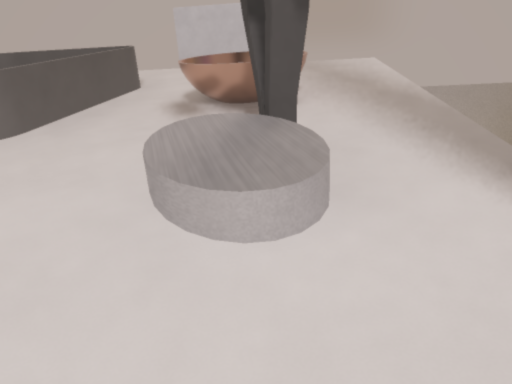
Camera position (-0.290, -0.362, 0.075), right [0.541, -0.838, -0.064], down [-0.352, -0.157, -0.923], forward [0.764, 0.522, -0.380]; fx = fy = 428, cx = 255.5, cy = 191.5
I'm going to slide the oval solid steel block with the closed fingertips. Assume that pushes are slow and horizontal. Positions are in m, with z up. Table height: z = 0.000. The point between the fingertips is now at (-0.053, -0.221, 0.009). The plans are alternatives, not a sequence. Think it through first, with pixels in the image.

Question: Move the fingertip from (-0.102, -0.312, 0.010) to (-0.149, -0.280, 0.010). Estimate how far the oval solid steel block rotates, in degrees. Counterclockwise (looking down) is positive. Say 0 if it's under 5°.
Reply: Center of mass: (232, 160)
Path: (397, 161) to (284, 186)
Looking along the push, its line passes 0.044 m left of the center of mass.
Pushing on the left turns it clockwise.
Answer: -24

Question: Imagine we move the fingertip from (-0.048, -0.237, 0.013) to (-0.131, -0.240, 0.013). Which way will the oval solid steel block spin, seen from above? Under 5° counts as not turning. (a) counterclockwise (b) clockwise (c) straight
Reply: Center of mass: (232, 160)
Path: (303, 117) to (231, 155)
The line of the push goes through the center of mass.
That leaves almost no lever to turn it.
Answer: c

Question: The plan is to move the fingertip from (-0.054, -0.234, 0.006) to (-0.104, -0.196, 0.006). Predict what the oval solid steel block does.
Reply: Center of mass: (232, 160)
Path: (294, 130) to (198, 145)
Looking along the push, its line passes 0.050 m right of the center of mass.
Pushing on the right turns it counterclockwise.
Answer: It slides, and turns counterclockwise by about 30° (seen from above).

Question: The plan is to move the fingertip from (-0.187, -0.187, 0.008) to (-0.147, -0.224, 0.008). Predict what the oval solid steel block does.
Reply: Center of mass: (232, 160)
Path: (65, 188) to (184, 172)
The line of the push goes through the center of mass.
That leaves almost no lever to turn it.
Answer: It slides along with almost no turn.
